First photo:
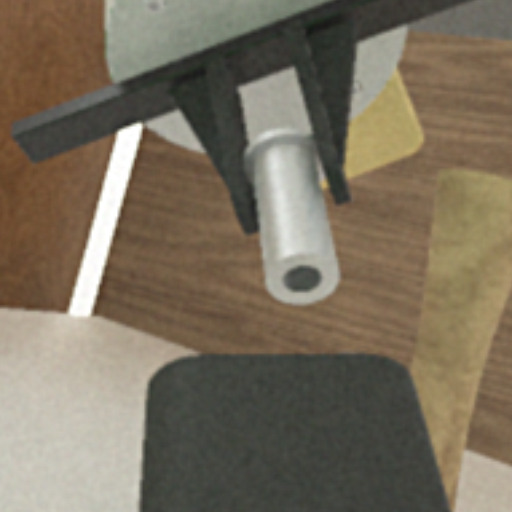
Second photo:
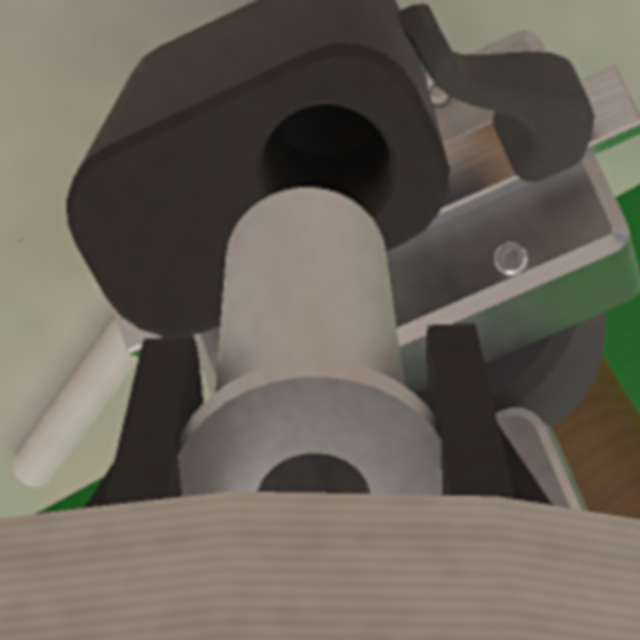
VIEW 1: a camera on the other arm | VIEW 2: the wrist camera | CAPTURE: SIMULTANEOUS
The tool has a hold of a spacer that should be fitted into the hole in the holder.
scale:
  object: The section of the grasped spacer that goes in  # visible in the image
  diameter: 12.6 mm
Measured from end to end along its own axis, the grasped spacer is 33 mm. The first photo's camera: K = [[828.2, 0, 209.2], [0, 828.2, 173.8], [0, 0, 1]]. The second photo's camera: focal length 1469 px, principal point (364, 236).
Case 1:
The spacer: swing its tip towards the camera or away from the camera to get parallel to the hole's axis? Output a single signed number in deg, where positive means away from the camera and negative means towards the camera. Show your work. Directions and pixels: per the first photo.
Tip at (302, 279)
30 mm back along its center line: (285, 169)
If it were straight, that would be at (286, 181)
The difference has a component of 12.1 px towards the camera
At about 4.12 px/mm, that's 12.1 / 4.12 = 2.9 mm
Its rear end leans asin(2.9 / 30) = 6° that way, so its tip points away from the camera
Final answer: -6
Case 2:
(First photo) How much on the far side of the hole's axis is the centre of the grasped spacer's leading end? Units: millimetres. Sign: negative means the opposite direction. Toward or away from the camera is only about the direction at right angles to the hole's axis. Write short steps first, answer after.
The first photo: tip at (302, 279), hole at (330, 401)
The second photo: tip at (306, 261), hole at (326, 169)
Let g be the gap along the axis, d the offset away from the first photo's camera, and s the offset to the right in the first photo
s ≈ -1.2 mm
In the first photo it looks 20.6 mm out along the axis: 0.76 g - 0.65 d = 20.6
In the second photo it looks 7.3 mm out along the axis: 0.29 g - 0.92 d - 0.25 s = 7.3
Solving: g = 28.2 mm, d = 1.3 mm
Final answer: +1.3
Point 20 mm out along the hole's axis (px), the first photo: (314, 305)
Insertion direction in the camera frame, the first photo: [0.01, 0.55, -0.83]
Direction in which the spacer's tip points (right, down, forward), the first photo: [0.03, 0.63, -0.78]
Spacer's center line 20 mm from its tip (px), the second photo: (310, 392)
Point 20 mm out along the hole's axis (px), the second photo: (325, 238)
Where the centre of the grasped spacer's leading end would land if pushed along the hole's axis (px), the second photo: (310, 159)
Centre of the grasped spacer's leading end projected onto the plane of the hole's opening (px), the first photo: (323, 408)
